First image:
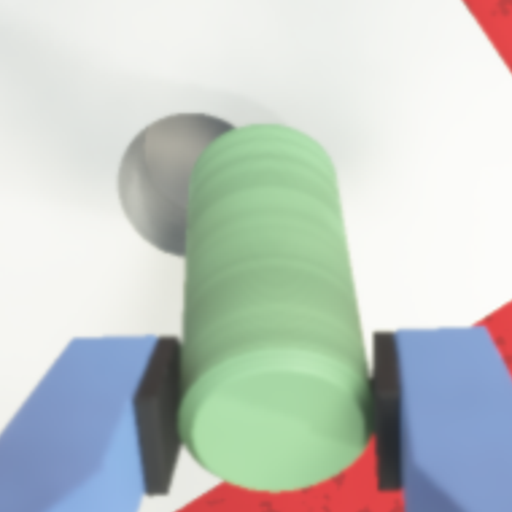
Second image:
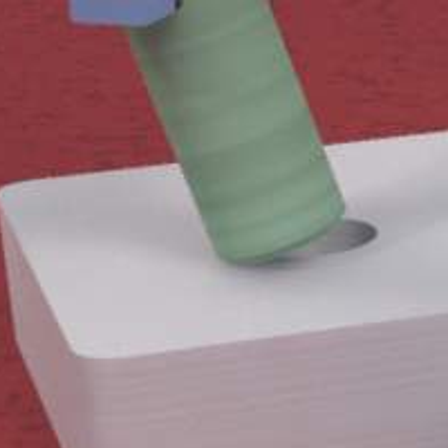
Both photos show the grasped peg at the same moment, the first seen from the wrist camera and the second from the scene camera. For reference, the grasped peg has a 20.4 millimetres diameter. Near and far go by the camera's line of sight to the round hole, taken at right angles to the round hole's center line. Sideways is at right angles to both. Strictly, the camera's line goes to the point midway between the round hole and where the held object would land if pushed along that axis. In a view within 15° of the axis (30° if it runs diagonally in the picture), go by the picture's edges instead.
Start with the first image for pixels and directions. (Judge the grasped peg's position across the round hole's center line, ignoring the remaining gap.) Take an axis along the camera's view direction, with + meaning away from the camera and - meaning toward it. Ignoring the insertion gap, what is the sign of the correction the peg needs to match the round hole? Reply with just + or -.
+

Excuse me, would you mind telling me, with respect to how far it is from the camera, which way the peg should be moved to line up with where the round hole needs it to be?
Farther from the camera

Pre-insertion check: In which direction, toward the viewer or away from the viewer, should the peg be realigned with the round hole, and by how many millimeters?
Away from the viewer, 4.9 mm

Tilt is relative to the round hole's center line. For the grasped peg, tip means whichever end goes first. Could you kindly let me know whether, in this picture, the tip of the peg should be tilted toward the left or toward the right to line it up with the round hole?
The tip should be tilted toward the right.

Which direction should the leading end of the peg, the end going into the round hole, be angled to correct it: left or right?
right

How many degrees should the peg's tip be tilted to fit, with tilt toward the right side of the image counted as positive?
10.6°

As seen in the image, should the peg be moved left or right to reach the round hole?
Left

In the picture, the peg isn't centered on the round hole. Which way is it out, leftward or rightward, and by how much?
Rightward, 9.2 mm

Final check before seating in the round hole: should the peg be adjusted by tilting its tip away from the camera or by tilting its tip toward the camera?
It should be adjusted by tilting its tip 12.6° away from the camera.
